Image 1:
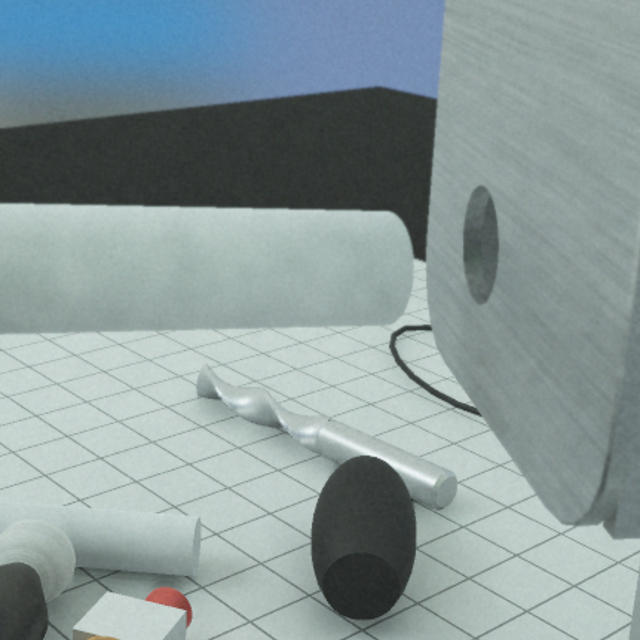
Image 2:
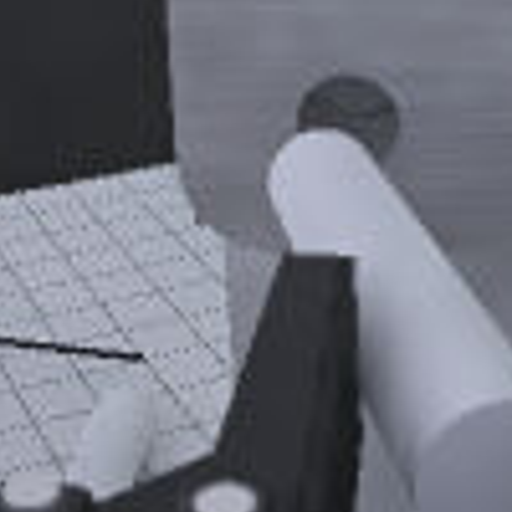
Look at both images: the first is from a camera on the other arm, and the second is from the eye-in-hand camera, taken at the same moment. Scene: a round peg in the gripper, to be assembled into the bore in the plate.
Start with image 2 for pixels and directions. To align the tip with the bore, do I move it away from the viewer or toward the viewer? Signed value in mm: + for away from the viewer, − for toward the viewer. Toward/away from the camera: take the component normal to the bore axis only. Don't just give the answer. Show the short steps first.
Image 2: tip at [321, 180], bore at [348, 124]
Image 1: tip at [384, 268], bore at [479, 245]
Let g be the gap along the axis, d the offset away from image 2's camera, and s the offset to the right in image 2
s ≈ -2.0 mm
In image 2 it looks 9.0 mm out along the axis: 0.36 g + 0.93 d + 0.01 s = 9.0
In image 1 it looks 13.2 mm out along the axis: 0.96 g + 0.15 d - 0.26 s = 13.2
Solving: g = 12.4 mm, d = 4.9 mm
So: -4.9

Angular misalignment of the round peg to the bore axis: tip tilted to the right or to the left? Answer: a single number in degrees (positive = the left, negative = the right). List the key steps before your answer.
Tip at [321, 180]
50 mm back along its center line: [395, 305]
If it were straight, that would be at [282, 346]
The difference has a component of 101.6 px to the right
At about 8.65 px/mm, that's 101.6 / 8.65 = 11.7 mm
Its tail end leans asin(11.7 / 50) = 14° that way, so its tip points to the left
So: 14

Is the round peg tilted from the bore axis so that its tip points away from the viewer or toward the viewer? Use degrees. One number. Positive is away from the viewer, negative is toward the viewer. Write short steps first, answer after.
Tip at [321, 180]
50 mm back along its center line: [395, 305]
If it were straight, that would be at [282, 346]
The difference has a component of 56.1 px toward the viewer
At about 7.42 px/mm, that's 56.1 / 7.42 = 7.6 mm
Its tail end leans asin(7.6 / 50) = 9° that way, so its tip points away from the viewer
So: 9
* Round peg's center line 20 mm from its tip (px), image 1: [253, 268]
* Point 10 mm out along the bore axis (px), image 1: [409, 245]
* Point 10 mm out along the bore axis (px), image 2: [343, 148]
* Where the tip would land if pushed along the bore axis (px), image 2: [329, 149]
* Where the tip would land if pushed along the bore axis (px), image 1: [471, 267]
